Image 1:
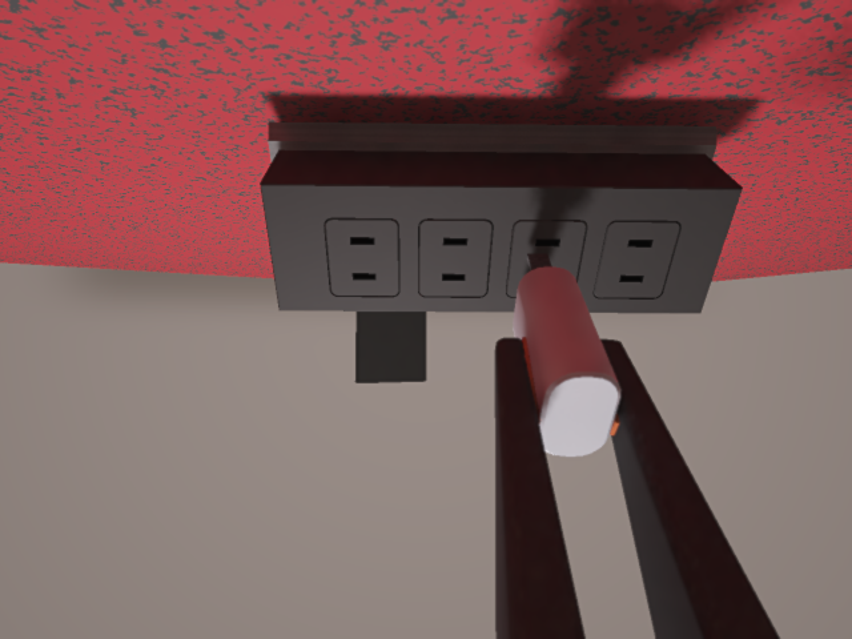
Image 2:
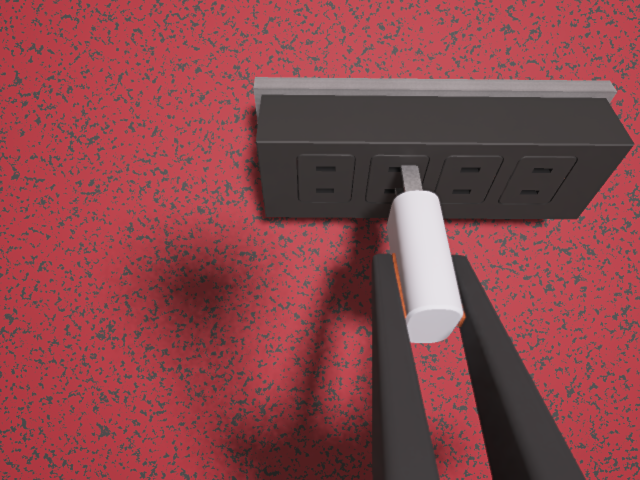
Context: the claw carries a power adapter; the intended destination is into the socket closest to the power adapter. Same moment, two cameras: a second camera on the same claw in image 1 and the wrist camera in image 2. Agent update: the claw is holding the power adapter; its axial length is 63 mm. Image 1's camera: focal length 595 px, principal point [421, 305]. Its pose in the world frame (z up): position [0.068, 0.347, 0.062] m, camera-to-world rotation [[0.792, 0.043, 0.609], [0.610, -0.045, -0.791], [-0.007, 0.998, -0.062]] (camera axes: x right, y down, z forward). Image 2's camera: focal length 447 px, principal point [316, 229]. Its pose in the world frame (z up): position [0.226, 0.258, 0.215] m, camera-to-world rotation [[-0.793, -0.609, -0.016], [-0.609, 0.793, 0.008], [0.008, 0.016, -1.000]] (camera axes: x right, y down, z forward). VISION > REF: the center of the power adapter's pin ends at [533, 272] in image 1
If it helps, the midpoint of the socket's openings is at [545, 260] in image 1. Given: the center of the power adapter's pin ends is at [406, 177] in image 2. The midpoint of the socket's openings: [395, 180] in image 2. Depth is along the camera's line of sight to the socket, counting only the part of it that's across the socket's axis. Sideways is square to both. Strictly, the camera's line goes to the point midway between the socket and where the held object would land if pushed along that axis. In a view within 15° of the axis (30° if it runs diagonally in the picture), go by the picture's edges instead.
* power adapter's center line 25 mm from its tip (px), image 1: [548, 319]
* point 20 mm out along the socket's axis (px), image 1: [557, 296]
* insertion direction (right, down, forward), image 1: [0.00, -0.56, 0.83]
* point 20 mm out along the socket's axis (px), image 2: [401, 219]
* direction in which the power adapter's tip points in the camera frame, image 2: [0.00, -0.80, 0.60]
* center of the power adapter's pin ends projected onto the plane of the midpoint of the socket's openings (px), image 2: [405, 174]
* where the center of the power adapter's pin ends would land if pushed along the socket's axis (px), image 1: [533, 270]
